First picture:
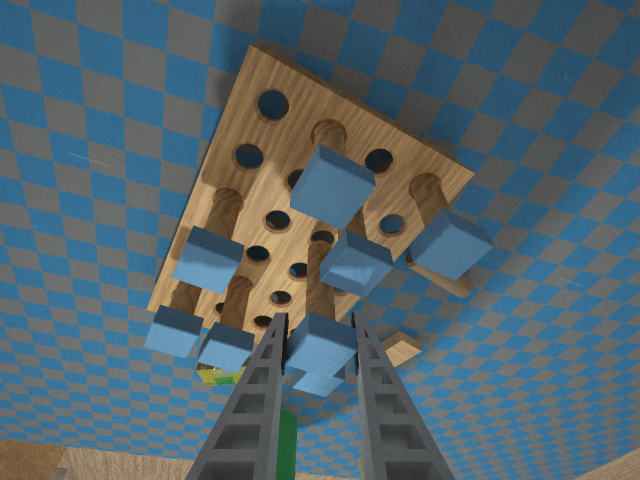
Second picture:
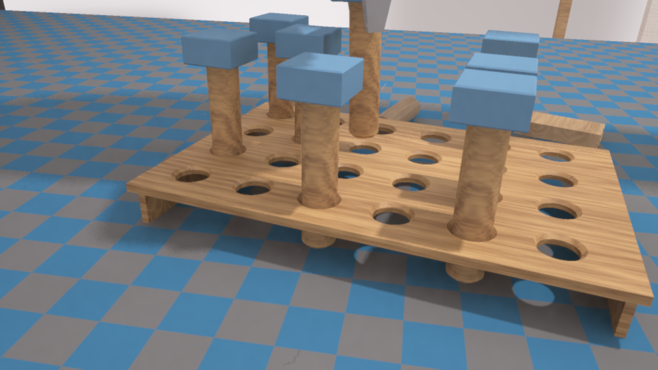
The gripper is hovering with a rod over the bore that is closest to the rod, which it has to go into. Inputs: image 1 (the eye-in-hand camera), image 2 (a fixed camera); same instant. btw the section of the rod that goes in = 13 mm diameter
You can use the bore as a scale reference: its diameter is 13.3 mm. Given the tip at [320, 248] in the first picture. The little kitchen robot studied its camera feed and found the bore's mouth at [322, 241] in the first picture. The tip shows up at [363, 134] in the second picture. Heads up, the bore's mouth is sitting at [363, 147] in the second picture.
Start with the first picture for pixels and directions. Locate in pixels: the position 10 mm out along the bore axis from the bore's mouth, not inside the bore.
[322, 253]

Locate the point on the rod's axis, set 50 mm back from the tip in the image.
[320, 321]

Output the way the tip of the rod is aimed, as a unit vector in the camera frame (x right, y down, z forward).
[0.00, -0.60, 0.80]

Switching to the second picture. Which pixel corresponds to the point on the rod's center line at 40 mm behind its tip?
[365, 42]

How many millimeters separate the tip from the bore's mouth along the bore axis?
7.0 mm

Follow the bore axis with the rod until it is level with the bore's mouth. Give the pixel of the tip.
[362, 148]

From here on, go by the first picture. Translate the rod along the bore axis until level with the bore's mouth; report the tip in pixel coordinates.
[320, 240]

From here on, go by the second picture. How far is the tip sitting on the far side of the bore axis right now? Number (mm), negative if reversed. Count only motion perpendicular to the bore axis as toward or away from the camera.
-1.5

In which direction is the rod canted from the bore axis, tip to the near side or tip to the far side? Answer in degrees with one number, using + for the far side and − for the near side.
0.7

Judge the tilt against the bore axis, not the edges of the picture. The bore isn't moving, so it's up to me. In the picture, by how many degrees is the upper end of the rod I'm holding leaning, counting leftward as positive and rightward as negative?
2.2°
